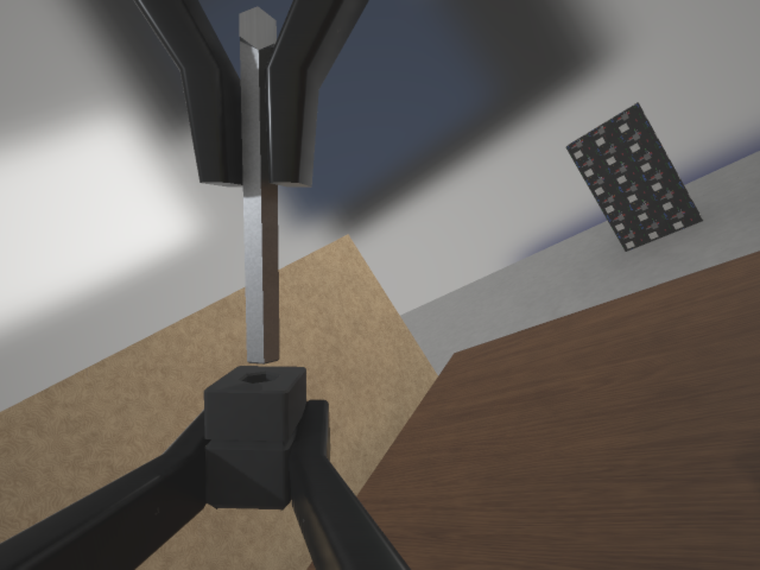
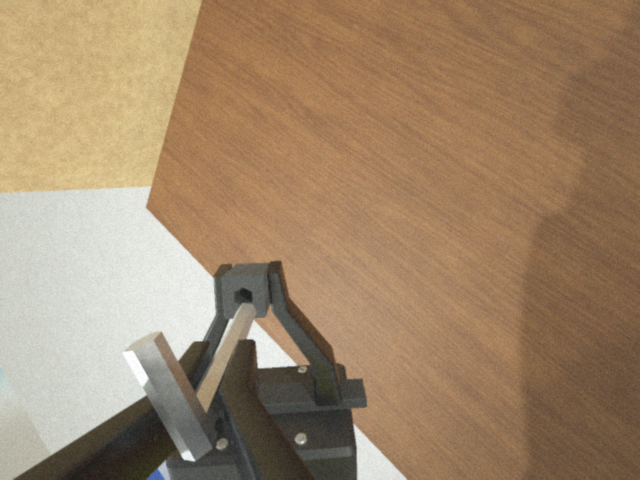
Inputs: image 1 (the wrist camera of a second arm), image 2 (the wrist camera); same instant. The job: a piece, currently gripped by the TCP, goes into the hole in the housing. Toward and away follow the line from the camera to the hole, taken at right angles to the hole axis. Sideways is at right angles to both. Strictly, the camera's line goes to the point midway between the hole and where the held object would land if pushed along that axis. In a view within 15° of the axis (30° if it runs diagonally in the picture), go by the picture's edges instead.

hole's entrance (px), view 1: (259, 377)
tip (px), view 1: (263, 359)
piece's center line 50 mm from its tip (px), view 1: (258, 93)
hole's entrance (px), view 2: (243, 297)
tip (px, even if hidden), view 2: (247, 310)
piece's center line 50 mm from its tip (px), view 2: (207, 399)
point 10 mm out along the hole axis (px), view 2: (238, 306)
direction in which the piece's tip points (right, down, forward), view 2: [-0.04, -0.19, 0.98]
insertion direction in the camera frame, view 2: [-0.02, -0.14, 0.99]
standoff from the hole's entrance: 4.6 mm
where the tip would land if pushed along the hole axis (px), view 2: (249, 306)
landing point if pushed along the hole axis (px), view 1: (263, 382)
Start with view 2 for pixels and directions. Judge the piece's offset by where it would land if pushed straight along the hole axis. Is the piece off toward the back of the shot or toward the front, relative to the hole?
Toward the back
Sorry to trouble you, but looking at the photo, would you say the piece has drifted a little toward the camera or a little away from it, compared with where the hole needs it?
away
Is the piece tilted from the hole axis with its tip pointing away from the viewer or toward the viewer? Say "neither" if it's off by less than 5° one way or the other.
neither
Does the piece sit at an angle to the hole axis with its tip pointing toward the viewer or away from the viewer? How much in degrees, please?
toward, 2°
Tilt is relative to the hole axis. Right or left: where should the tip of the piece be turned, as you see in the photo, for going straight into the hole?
right
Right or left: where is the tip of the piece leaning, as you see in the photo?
left
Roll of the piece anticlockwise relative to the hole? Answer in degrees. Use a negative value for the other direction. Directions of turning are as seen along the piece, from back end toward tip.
+20
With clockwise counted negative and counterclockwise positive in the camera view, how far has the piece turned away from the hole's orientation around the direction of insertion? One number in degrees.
+20°
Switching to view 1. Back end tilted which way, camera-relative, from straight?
Toward the camera.
